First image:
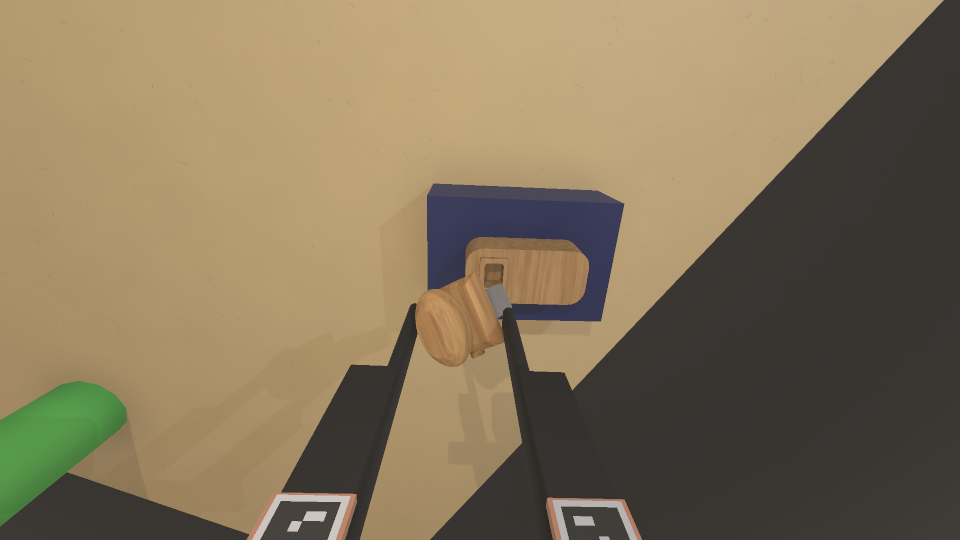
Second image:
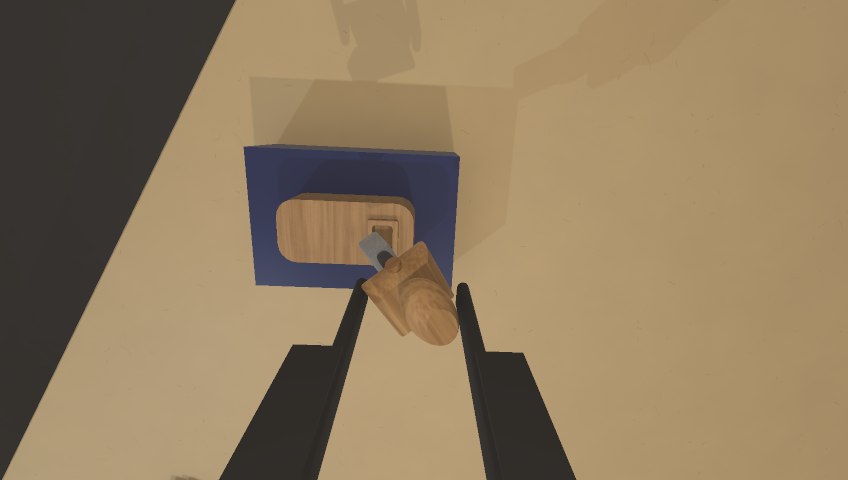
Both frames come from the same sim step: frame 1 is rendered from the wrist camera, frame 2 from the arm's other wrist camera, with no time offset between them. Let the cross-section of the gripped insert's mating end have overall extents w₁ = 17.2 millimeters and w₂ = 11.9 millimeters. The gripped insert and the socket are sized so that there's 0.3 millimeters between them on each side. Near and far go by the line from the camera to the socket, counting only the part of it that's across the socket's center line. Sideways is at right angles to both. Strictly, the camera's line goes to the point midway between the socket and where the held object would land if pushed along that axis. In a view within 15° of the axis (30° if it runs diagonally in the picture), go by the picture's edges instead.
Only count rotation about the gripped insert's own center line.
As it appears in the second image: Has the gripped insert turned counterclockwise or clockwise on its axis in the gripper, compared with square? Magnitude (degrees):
Counterclockwise, 30°
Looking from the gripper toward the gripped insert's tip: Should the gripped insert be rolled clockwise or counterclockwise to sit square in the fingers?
Clockwise
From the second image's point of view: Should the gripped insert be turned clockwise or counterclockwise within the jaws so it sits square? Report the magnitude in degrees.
Clockwise, 30°
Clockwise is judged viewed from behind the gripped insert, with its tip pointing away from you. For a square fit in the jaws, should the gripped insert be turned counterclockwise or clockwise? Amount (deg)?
Clockwise, 30°
